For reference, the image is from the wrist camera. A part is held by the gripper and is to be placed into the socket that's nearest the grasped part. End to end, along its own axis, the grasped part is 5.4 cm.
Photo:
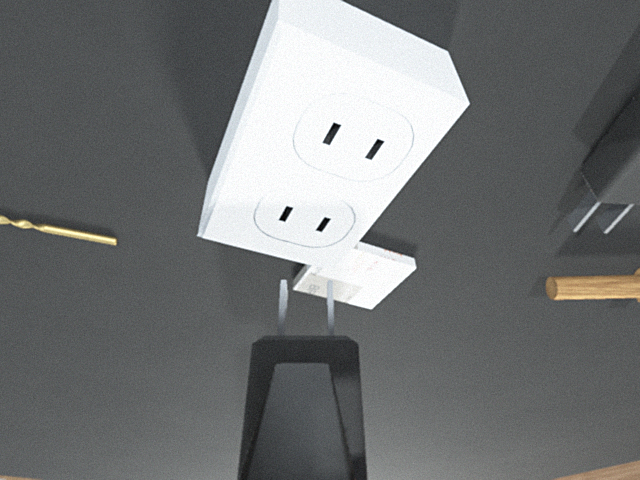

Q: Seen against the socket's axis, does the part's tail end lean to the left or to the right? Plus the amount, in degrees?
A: left, 1°

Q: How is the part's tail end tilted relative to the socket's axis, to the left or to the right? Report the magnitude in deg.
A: left, 1°

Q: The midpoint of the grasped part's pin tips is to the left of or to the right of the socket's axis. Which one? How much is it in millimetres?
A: right, 0.6 mm

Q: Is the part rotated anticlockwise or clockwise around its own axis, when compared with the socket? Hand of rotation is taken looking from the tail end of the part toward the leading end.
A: anticlockwise
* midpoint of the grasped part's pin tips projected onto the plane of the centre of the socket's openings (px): (306,221)

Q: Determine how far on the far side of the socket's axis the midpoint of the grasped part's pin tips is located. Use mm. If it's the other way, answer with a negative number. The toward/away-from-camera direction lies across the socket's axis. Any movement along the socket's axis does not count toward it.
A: +0.9

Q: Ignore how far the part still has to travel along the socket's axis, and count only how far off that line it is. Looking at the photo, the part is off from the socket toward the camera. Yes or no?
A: No

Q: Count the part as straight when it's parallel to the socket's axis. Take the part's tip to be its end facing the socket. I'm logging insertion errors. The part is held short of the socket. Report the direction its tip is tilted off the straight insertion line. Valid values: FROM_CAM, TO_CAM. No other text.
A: FROM_CAM
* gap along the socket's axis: 24.4 mm
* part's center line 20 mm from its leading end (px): (305,351)
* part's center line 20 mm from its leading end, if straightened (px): (307,352)
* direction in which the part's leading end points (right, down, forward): [0.00, -0.75, 0.66]
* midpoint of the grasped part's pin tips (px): (307,286)
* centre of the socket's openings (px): (304,219)
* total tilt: 2°
